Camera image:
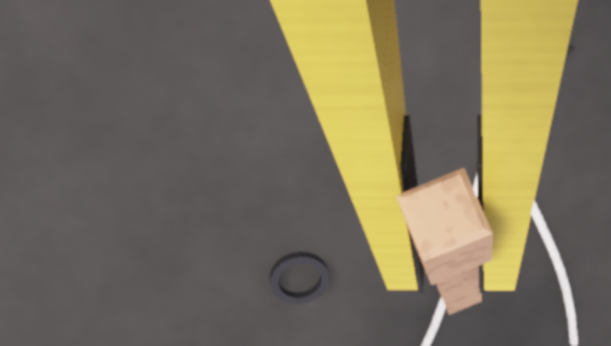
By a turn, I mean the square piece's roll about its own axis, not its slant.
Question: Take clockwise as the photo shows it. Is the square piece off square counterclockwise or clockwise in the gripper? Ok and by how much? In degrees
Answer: 23 degrees counterclockwise
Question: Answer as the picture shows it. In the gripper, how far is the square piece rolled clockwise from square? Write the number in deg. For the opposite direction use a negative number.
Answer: -23
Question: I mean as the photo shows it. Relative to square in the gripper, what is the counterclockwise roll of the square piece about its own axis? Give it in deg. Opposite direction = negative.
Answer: 23
